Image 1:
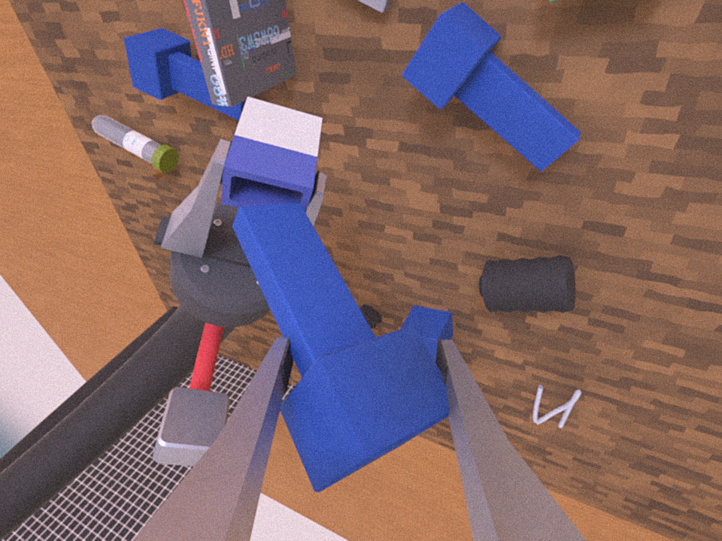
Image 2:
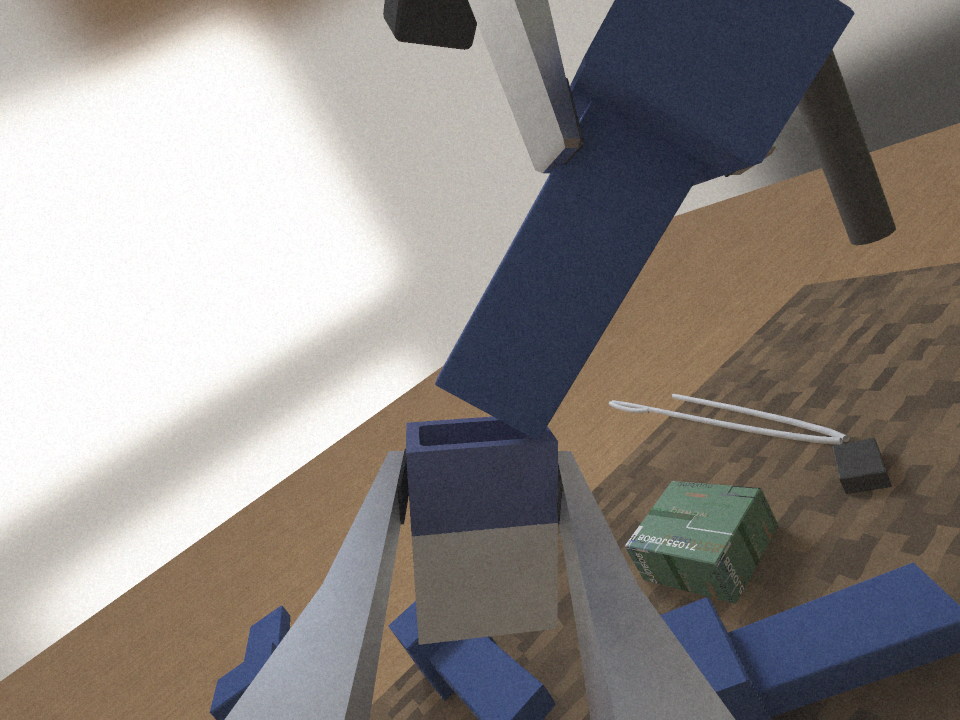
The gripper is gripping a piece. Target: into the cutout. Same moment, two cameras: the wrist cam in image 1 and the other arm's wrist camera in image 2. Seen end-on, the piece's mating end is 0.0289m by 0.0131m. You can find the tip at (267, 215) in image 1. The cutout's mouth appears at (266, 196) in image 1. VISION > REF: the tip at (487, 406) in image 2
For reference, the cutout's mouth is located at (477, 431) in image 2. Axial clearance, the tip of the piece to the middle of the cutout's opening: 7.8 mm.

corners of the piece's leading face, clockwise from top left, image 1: (239, 206), (301, 202), (292, 222), (231, 228)
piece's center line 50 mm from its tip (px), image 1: (316, 311)
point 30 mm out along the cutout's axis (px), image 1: (254, 248)
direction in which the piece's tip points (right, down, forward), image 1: [-0.47, -0.79, 0.39]
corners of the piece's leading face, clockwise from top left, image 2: (439, 373), (534, 425), (539, 441), (434, 384)
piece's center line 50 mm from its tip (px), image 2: (590, 227)
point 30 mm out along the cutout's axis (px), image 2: (474, 317)
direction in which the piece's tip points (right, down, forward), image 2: [-0.49, 0.86, 0.17]
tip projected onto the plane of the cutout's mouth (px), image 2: (488, 435)
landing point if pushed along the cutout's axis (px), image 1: (270, 202)
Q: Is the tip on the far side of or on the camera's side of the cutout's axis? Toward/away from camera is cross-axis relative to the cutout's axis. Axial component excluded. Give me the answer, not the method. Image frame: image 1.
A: far side
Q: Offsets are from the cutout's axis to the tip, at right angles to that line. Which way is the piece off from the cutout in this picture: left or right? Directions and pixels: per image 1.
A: right
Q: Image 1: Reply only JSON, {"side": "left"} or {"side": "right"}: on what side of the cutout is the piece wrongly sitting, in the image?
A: {"side": "right"}
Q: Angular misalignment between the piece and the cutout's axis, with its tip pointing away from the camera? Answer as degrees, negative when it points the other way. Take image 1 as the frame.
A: -1
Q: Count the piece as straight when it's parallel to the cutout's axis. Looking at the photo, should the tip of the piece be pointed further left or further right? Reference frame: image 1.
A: It should be pointed further right.
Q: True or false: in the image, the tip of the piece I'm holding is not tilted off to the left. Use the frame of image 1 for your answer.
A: False
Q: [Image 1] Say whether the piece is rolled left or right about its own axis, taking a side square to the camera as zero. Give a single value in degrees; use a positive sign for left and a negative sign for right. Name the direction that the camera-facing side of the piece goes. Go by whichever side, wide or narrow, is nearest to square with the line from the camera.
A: -34
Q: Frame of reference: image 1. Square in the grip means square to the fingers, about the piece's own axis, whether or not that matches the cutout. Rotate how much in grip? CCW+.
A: +29°
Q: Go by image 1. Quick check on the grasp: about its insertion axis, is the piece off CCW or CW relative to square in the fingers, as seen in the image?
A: CW
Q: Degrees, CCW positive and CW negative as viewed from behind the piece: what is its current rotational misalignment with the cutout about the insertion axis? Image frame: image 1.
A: -9°
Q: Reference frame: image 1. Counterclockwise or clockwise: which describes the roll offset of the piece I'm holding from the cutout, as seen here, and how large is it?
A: Clockwise, 9°.
